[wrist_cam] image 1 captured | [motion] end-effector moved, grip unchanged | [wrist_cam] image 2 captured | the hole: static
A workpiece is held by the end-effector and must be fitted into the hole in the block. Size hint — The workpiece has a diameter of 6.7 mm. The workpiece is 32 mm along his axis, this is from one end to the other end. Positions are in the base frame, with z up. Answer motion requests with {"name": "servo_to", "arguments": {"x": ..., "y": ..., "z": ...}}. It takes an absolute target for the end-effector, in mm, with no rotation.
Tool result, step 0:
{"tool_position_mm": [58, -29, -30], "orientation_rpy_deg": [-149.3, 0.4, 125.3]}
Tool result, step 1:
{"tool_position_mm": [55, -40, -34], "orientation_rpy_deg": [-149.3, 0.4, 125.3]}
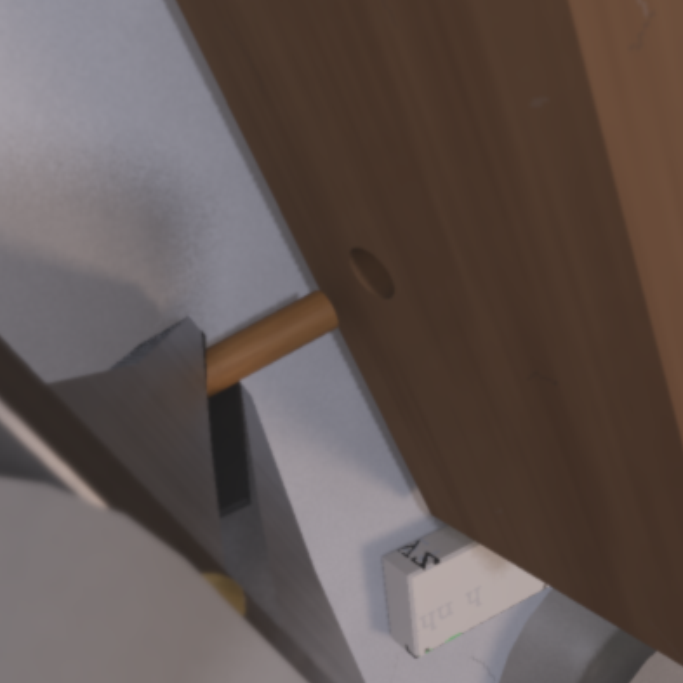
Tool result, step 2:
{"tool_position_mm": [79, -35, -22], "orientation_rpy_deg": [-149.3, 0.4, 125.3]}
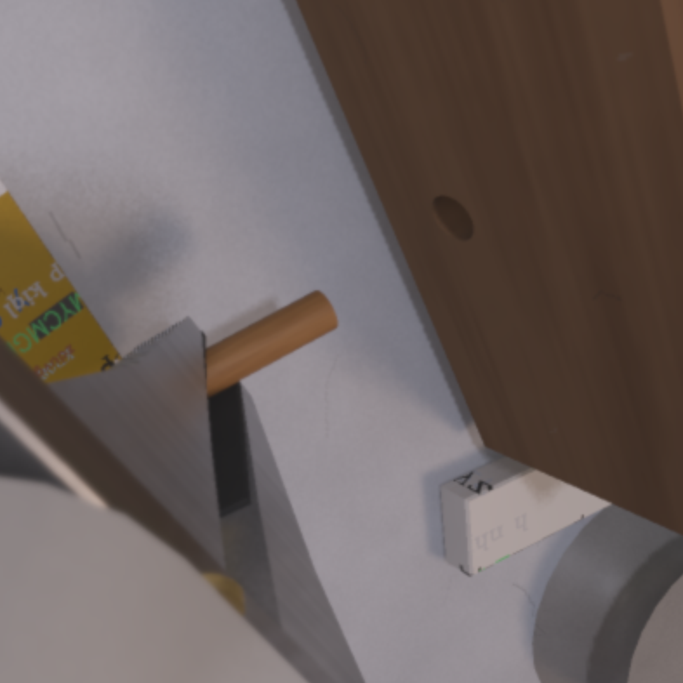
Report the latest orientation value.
[-149.3, 0.4, 125.3]

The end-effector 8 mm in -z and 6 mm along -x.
{"name": "servo_to", "arguments": {"x": 73, "y": -35, "z": -30}}
